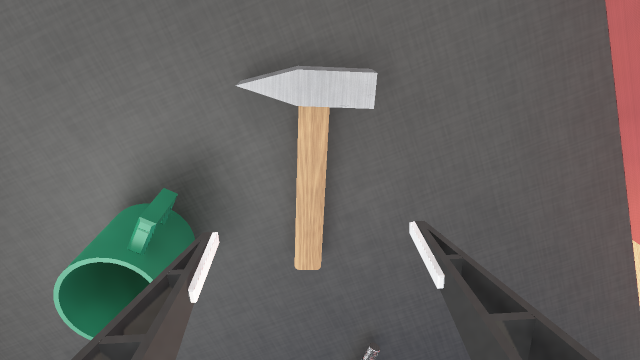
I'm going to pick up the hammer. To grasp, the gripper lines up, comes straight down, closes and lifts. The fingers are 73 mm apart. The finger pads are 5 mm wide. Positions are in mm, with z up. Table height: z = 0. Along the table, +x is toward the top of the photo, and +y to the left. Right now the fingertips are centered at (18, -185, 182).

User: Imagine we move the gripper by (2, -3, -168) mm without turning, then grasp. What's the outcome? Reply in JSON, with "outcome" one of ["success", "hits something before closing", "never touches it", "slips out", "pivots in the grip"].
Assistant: {"outcome": "success"}

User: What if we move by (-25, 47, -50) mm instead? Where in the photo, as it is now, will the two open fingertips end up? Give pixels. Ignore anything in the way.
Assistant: (151, 232) and (292, 225)

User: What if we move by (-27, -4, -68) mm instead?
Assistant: (254, 217) and (382, 211)

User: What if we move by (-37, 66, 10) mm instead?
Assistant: (49, 335) and (238, 324)

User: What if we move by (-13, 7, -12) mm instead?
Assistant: (211, 250) and (384, 241)
